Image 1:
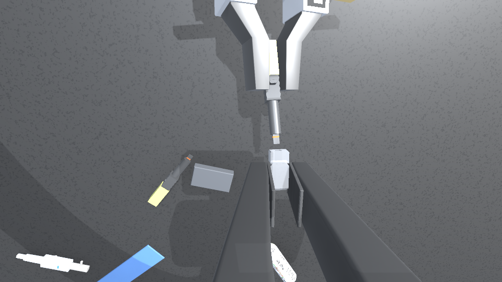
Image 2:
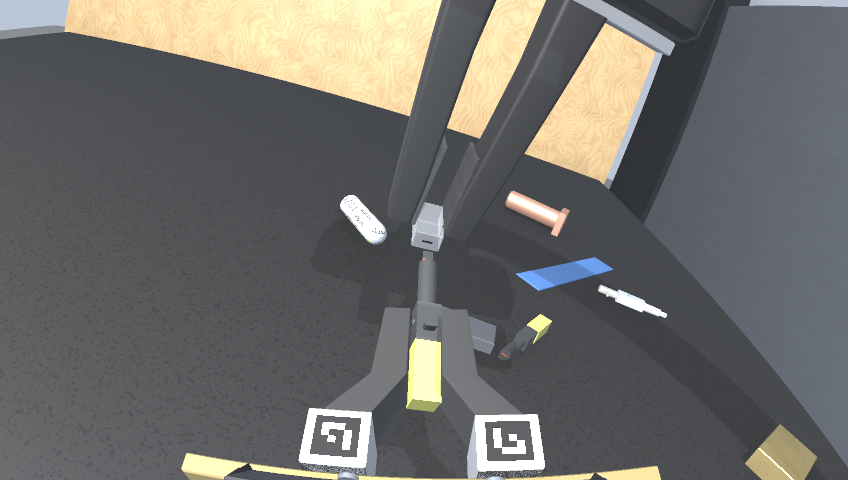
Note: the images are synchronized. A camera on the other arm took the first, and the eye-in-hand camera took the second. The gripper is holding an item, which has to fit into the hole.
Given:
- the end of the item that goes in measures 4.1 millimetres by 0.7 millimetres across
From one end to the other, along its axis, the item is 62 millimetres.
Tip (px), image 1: (276, 144)
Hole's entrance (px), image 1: (278, 150)
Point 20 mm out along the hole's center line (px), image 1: (278, 116)
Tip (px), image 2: (428, 251)
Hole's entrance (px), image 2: (427, 242)
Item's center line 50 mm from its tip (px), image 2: (424, 371)
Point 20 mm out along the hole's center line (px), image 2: (426, 275)
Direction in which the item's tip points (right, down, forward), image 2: [0.03, -0.74, 0.67]
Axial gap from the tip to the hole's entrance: 3.5 mm
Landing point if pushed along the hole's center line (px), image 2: (428, 246)
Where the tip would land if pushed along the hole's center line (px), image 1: (276, 149)
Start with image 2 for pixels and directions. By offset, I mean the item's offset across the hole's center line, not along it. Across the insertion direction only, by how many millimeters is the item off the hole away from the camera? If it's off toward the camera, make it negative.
+2.1 mm
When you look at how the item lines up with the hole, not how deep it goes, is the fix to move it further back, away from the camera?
No
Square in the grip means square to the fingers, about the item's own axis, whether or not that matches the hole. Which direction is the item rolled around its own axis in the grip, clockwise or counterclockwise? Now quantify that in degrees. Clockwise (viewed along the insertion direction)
Hard to tell from this view: somewhere between 36° clockwise and 8° clockwise. I'd look again from closer, or from another side.
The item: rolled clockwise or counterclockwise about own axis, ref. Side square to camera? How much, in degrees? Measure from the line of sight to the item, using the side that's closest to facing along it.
Hard to tell from this view: somewhere between 32° clockwise and 4° clockwise. I'd look again from closer, or from another side.
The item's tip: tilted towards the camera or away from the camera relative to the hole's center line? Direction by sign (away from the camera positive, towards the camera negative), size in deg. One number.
-13
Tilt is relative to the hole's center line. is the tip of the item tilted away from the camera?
no
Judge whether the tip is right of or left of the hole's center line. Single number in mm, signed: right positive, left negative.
0.4
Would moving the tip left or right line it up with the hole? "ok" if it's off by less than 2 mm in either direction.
ok
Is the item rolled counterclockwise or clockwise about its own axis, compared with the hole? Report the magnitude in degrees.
Unclear from this view: somewhere between 15° clockwise and 13° counterclockwise. I'd look again from closer, or from another side.
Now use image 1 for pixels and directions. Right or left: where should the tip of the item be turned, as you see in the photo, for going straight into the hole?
left
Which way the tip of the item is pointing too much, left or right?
It points too much to the right.
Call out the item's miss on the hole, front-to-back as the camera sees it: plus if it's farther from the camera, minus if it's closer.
+1.7 mm
